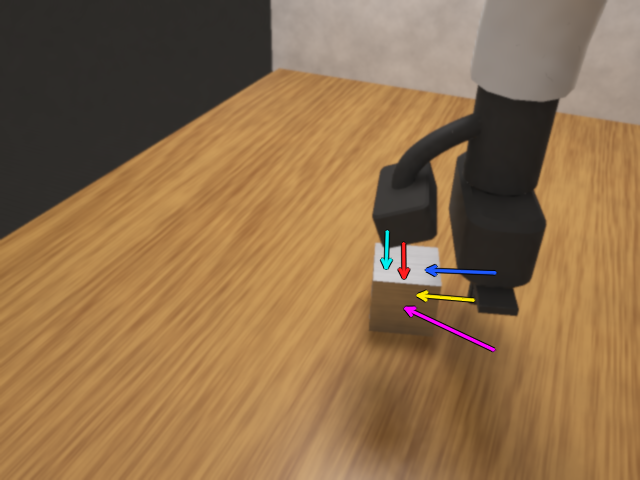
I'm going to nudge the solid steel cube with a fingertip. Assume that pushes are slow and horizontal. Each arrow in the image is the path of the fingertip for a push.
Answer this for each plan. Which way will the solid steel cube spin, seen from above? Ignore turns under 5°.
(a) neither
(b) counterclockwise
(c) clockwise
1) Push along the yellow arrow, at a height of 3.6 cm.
c
